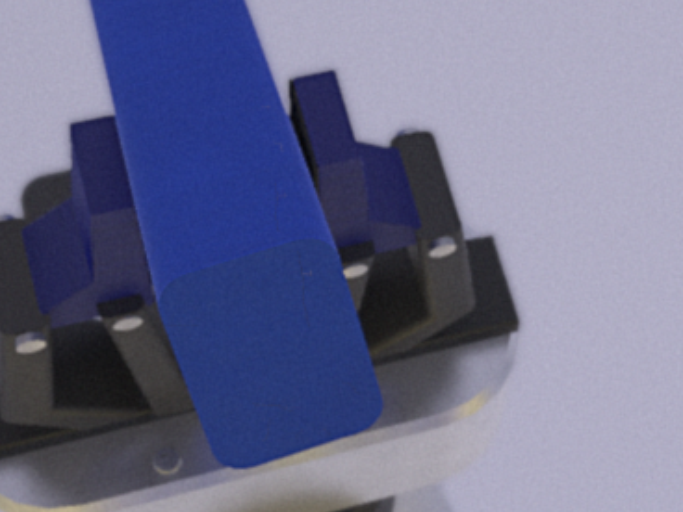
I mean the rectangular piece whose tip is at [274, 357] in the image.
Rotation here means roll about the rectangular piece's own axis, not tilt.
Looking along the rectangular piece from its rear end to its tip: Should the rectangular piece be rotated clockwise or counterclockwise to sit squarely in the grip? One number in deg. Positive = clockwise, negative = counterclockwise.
-6
